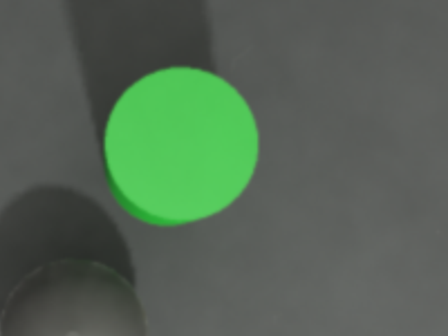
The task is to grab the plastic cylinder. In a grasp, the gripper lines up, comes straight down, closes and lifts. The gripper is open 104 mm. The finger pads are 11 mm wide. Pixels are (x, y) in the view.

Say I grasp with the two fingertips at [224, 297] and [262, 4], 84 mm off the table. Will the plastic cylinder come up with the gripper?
No
